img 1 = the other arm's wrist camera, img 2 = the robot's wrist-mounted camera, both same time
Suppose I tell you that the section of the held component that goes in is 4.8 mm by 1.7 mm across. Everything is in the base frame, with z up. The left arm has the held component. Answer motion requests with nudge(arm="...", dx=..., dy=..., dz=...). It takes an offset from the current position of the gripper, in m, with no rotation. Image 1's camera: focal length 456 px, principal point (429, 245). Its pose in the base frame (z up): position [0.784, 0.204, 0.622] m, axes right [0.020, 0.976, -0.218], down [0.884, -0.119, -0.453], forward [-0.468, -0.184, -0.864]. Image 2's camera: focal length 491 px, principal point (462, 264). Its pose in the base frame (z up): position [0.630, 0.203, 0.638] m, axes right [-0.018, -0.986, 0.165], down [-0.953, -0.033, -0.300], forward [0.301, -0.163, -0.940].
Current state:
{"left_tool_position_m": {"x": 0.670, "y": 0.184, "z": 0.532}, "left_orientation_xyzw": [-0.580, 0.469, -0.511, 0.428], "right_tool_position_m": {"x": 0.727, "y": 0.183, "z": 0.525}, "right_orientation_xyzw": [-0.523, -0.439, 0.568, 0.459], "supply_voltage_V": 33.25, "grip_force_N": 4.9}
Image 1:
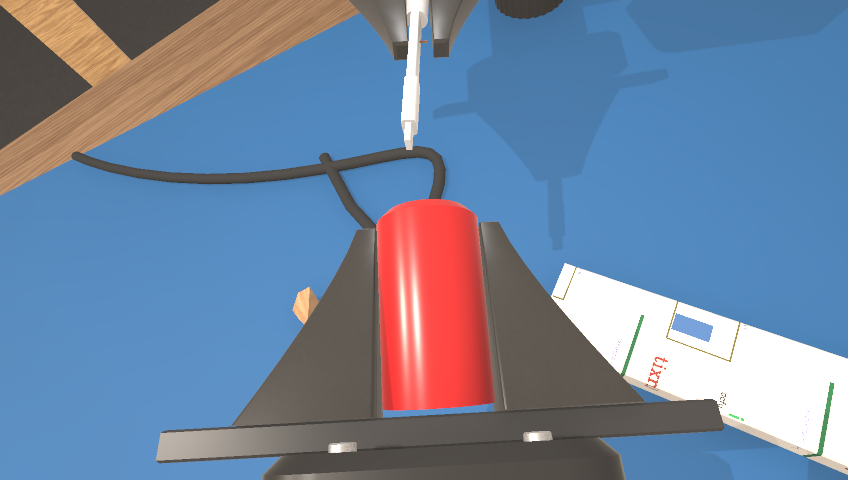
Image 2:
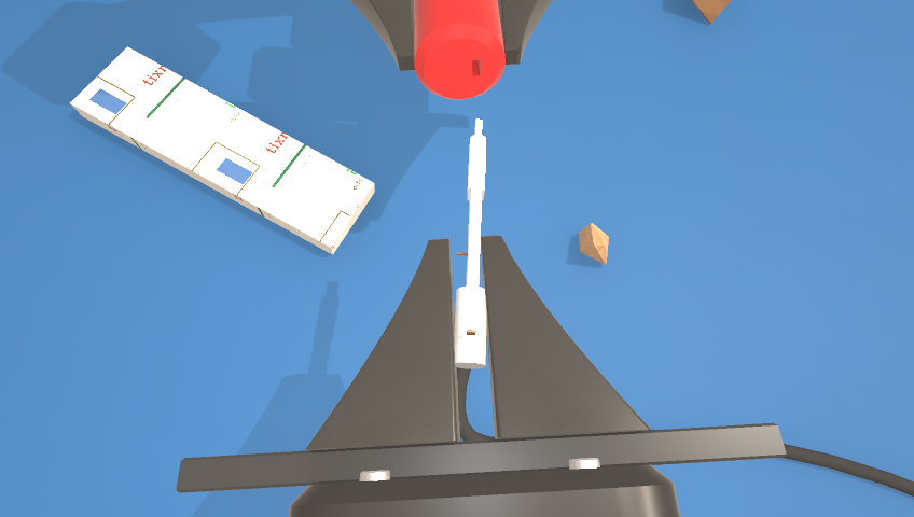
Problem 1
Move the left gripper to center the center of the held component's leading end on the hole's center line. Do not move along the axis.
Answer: nudge(arm="left", dx=0.000, dy=0.000, dz=0.001)
